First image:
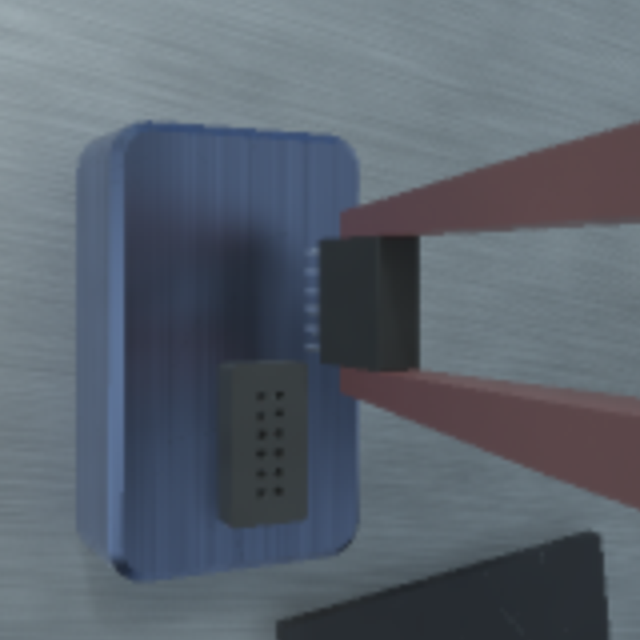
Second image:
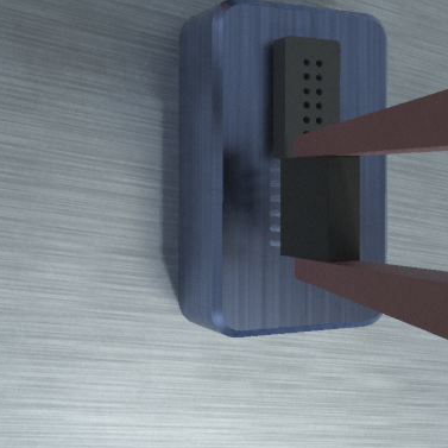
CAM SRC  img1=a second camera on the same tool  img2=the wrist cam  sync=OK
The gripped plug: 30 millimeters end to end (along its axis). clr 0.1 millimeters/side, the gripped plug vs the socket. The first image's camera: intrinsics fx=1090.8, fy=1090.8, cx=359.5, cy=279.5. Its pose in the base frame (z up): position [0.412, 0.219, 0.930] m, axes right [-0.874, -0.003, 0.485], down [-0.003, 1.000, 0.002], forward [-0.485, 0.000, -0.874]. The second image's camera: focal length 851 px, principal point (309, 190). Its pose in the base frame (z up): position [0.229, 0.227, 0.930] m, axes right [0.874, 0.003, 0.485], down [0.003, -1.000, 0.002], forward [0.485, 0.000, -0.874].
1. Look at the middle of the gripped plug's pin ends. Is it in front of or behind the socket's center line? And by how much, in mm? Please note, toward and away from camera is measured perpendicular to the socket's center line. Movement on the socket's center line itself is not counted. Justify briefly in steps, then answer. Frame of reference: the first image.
The first image: tip at (317, 300), socket at (270, 444)
The second image: tip at (278, 205), socket at (313, 98)
Let g be the gap along the axis, d the offset away from the first image's camera, and s the offset downward in the first image
s ≈ -27.4 mm
In the first image it looks -0.2 mm out along the axis: 0.43 g + 0.89 d + 0.14 s = -0.2
In the second image it looks -12.7 mm out along the axis: 0.5 g - 0.8 d + 0.35 s = -12.7
Solving: g = 0.2 mm, d = 4.0 mm
So: 4.0 mm behind
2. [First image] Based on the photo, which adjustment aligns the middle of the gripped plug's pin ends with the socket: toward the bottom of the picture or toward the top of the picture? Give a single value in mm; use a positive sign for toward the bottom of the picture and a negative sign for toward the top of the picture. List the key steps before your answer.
Tip at (317, 300), socket at (270, 444)
Gap along the axis ≈ 0.2 mm
Pushed straight in, it lands at (316, 300)
Its miss has a component of 150.1 px toward the top of the picture
Scale that way ≈ 5.47 px/mm
Offset = 150.1 / 5.47 = 27.4 mm
So: 27.4
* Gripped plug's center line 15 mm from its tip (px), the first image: (356, 301)
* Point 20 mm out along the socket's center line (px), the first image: (320, 460)
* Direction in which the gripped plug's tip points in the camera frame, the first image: [-0.49, 0.00, 0.87]
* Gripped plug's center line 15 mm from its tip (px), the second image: (309, 207)
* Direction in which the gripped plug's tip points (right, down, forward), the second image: [-0.49, 0.00, 0.87]
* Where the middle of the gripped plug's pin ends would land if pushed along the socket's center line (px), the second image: (278, 205)
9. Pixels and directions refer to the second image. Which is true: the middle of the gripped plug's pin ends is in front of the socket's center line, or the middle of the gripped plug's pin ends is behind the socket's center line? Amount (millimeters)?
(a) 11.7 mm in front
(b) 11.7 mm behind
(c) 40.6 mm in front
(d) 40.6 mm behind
a
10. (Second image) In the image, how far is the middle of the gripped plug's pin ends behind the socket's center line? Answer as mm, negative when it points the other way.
-11.7
